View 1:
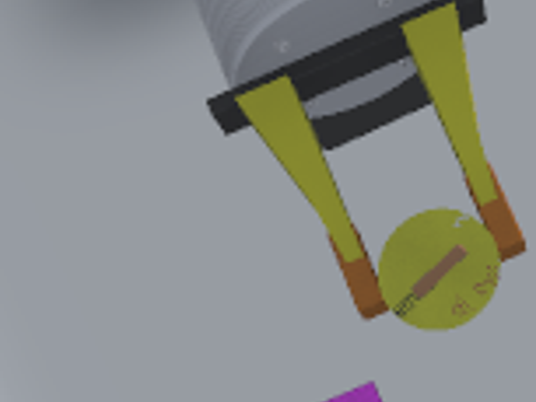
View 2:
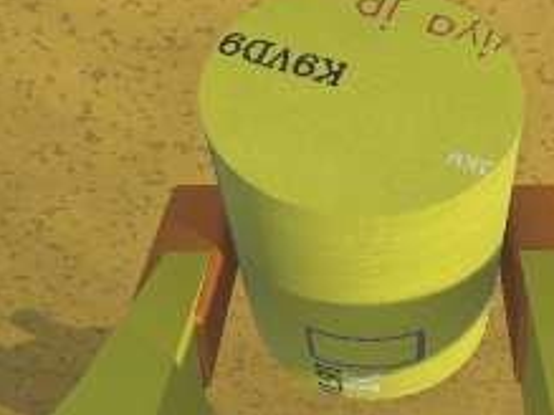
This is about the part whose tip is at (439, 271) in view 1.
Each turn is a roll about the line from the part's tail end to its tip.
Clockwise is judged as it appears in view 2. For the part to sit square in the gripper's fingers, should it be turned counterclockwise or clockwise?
Counterclockwise
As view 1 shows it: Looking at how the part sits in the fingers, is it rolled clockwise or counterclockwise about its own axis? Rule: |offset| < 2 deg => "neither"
Counterclockwise
